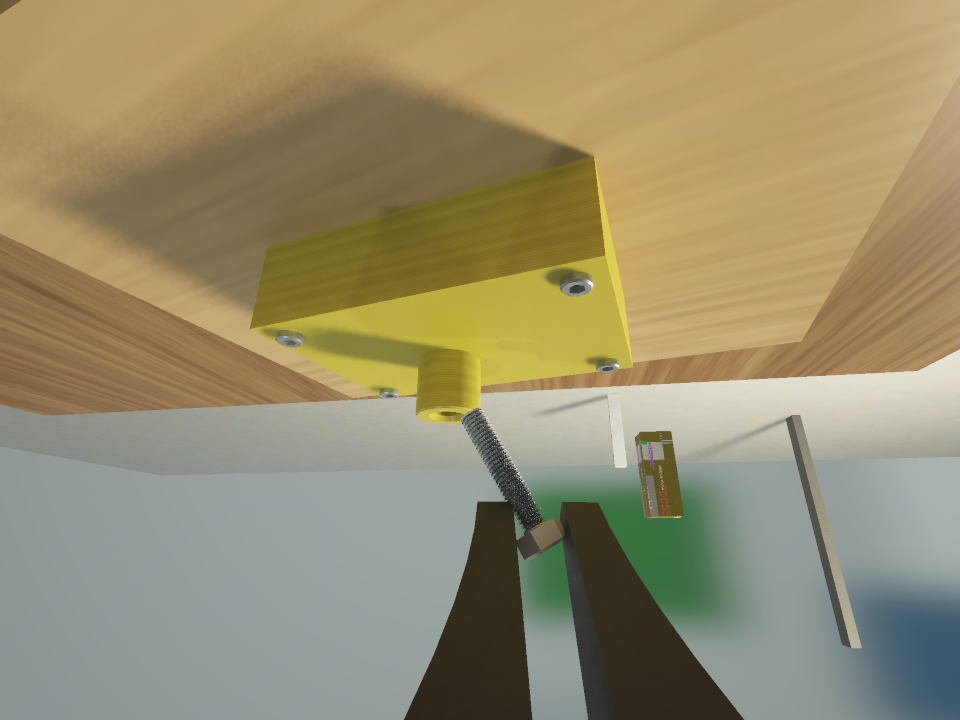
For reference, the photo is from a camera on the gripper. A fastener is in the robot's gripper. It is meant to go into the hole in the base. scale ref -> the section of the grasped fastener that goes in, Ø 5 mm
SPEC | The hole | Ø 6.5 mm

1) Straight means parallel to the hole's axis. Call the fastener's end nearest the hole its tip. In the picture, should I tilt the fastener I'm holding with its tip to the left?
No
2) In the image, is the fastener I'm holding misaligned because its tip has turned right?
No
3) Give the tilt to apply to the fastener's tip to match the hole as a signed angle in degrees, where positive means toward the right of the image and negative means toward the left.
+29.1°
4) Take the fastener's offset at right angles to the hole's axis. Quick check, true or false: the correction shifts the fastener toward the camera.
False
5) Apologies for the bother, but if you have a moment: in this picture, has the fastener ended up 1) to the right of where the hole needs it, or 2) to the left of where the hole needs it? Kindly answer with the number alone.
1
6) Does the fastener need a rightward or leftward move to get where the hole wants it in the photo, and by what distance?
Leftward, 5 mm
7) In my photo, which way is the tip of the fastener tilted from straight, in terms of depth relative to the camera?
Away from the camera
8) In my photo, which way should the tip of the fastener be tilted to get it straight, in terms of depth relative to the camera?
Toward the camera
